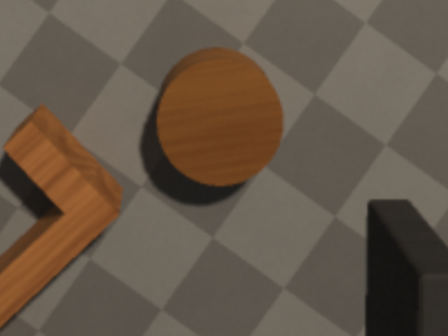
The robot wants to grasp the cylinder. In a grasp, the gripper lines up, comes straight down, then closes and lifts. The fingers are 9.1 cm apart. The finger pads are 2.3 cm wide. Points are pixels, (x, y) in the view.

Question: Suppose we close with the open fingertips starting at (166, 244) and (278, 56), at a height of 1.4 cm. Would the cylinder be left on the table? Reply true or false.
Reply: false
